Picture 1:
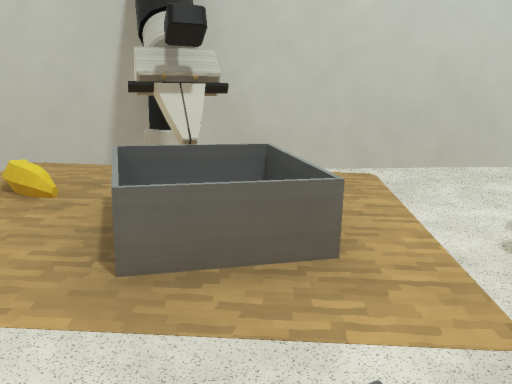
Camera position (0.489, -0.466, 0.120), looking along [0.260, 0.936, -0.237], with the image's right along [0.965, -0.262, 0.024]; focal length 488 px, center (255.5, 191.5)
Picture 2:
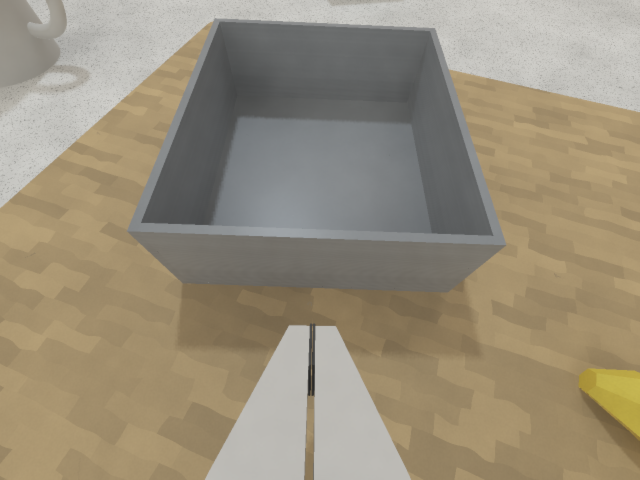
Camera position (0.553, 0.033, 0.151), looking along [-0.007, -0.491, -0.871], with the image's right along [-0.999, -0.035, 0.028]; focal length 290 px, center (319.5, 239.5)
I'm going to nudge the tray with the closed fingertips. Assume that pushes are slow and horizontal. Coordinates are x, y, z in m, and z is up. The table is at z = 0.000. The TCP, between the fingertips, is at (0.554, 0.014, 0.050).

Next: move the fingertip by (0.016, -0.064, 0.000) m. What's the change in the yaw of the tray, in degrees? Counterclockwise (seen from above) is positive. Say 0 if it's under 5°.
-6

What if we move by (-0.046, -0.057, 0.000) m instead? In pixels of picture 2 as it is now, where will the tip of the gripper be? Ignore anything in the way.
(424, 206)

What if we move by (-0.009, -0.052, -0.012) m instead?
(336, 226)

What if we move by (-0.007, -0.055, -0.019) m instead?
(331, 229)

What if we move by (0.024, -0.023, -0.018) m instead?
(257, 287)
